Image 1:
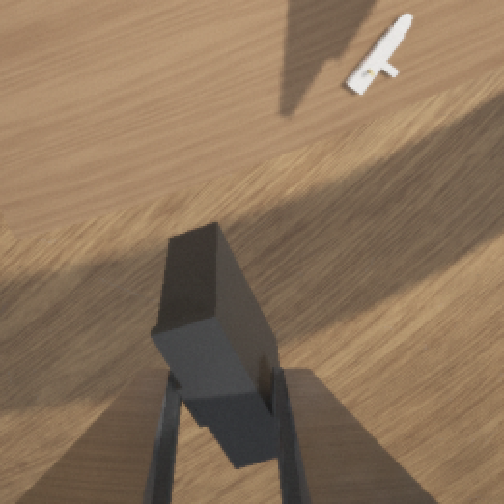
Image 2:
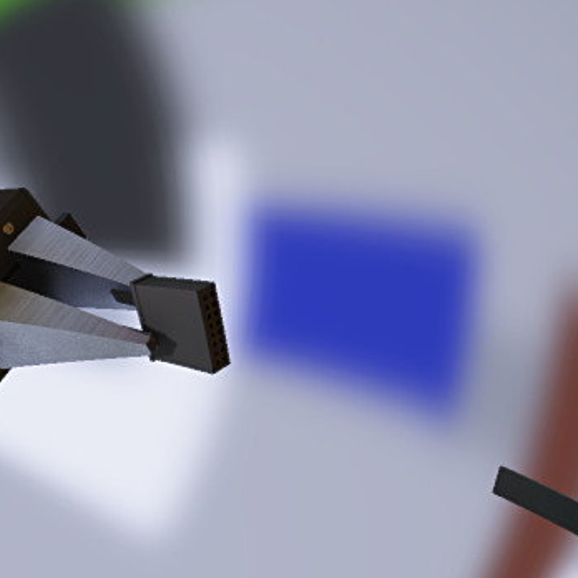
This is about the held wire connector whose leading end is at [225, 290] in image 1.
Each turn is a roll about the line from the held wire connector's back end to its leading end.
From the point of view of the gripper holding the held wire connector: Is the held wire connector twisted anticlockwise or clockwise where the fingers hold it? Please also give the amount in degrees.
anticlockwise, 23°

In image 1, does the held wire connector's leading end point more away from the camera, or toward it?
away

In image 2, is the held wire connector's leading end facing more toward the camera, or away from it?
toward
